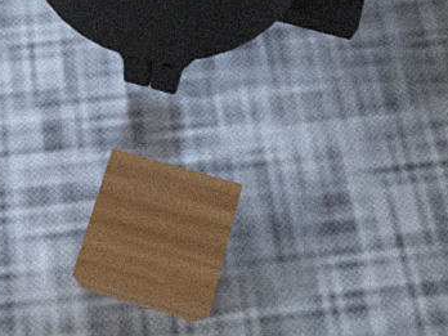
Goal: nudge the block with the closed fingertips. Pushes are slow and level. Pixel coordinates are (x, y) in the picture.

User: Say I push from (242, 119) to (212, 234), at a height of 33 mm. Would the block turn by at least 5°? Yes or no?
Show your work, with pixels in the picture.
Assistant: In the picture, it goes mostly down.
The center of mass is at (155, 241). Projected to the push's height, it's at (157, 234).
The push's line passes right of the center of mass.
Pushing down, right of the center of mass, turns it clockwise.
Answer: Yes
